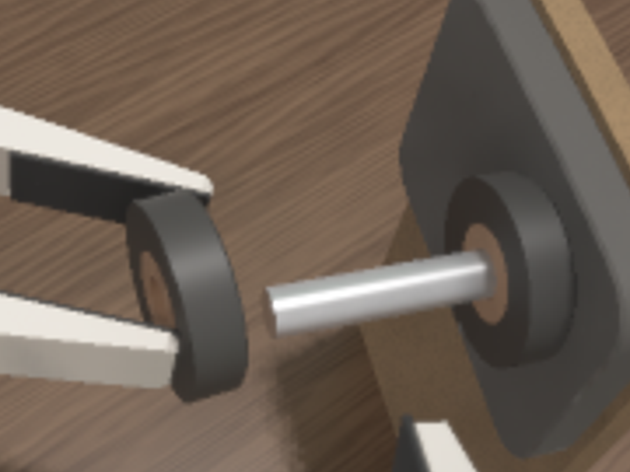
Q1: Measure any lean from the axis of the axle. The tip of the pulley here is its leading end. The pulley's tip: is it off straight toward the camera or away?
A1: Away, by 3°.

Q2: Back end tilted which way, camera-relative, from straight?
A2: Toward the camera.

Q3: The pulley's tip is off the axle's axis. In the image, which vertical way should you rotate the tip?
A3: Down

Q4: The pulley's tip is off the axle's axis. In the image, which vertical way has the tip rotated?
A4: Up

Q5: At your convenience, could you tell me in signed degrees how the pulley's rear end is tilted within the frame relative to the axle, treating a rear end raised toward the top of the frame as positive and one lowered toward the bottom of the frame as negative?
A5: -6°

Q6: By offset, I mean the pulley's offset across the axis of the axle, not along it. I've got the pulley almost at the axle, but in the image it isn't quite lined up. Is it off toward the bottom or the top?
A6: top
